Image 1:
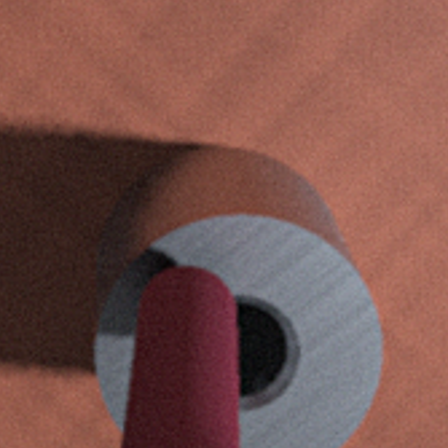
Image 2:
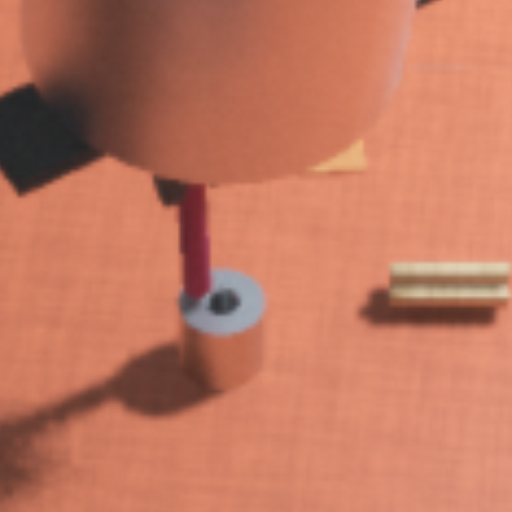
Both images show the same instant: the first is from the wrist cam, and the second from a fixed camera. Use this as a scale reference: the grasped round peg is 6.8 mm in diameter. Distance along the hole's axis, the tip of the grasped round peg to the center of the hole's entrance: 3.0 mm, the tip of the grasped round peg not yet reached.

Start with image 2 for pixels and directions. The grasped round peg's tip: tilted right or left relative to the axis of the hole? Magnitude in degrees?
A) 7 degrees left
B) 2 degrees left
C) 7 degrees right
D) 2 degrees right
D
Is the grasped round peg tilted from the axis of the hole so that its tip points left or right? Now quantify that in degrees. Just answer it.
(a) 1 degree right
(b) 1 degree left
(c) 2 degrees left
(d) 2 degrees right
d
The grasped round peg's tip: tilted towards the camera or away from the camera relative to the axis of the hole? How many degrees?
Away, 3 degrees
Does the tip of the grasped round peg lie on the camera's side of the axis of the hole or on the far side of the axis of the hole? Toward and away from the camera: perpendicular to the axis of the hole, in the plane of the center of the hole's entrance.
Far side
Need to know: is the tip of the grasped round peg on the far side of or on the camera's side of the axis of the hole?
Far side
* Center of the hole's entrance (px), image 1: [239, 354]
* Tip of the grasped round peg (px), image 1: [187, 310]
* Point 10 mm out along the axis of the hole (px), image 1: [250, 409]
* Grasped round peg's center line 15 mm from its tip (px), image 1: [182, 400]
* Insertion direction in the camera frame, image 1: [-0.01, -0.17, 0.99]
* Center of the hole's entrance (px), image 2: [221, 301]
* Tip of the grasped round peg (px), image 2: [197, 288]
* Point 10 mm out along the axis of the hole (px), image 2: [221, 272]
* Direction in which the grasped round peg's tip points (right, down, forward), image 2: [0.03, 0.57, 0.82]
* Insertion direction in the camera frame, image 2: [-0.01, 0.62, 0.79]
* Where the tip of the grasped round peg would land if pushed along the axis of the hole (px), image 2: [197, 297]
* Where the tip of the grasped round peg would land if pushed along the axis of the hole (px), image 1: [185, 296]
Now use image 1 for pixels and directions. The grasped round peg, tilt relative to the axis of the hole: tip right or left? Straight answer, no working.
Right
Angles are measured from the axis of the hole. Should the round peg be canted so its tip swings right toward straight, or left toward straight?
Left
